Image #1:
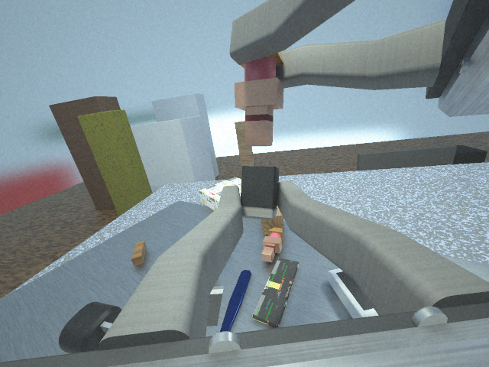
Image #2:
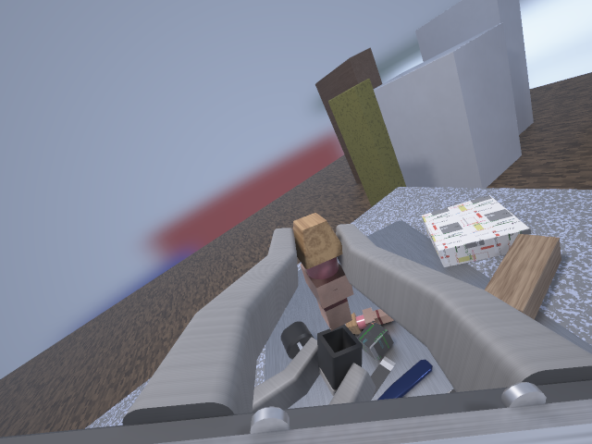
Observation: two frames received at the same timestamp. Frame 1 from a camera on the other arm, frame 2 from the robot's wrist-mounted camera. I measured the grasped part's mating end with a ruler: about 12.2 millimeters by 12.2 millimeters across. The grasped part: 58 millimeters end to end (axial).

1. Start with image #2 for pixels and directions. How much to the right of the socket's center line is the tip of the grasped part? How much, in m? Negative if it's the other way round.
-0.001
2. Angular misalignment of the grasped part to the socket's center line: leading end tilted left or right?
Right
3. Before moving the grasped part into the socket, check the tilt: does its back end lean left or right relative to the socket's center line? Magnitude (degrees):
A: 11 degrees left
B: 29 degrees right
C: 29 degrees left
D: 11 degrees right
A
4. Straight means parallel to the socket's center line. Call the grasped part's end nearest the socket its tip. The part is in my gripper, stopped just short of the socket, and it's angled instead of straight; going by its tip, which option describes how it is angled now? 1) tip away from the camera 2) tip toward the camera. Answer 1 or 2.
1
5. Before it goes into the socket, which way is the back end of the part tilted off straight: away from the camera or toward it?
The back end is tilted 7° toward the camera.
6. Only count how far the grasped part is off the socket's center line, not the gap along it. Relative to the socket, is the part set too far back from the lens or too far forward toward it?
Too far back from the lens, 2 mm.
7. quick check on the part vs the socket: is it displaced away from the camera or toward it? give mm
away from the camera, 2 mm
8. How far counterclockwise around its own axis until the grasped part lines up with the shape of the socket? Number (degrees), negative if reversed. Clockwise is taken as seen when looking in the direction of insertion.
5
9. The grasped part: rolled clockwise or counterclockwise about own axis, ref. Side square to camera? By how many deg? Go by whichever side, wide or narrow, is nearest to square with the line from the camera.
Counterclockwise, 15 degrees
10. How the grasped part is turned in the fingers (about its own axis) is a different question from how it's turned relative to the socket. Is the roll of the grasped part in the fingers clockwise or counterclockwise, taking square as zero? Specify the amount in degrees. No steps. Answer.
Counterclockwise, 14 degrees
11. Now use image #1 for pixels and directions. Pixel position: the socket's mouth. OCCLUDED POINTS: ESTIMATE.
x=261, y=168
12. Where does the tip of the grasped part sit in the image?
x=259, y=145
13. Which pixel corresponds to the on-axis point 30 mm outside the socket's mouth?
x=264, y=115
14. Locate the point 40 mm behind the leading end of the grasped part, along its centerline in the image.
x=260, y=68
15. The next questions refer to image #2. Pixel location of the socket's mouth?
x=338, y=339
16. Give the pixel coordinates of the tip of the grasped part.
x=336, y=317
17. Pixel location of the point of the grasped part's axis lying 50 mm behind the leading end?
x=313, y=236
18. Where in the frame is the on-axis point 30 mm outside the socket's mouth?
x=338, y=291
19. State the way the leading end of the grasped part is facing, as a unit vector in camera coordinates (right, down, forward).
[0.27, 0.88, 0.38]
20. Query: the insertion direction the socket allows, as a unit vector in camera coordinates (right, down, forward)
[0.06, 0.95, 0.30]
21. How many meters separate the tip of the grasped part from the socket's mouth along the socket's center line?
0.012 m
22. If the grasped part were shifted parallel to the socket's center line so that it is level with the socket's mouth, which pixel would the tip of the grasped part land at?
x=336, y=337
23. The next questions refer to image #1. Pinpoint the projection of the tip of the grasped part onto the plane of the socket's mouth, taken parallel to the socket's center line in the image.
x=258, y=167
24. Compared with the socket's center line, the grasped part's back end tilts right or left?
Left
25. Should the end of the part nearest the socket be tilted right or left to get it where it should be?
left
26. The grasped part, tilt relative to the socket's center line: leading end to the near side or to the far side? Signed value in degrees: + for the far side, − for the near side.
13
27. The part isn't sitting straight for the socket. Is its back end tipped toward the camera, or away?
Toward
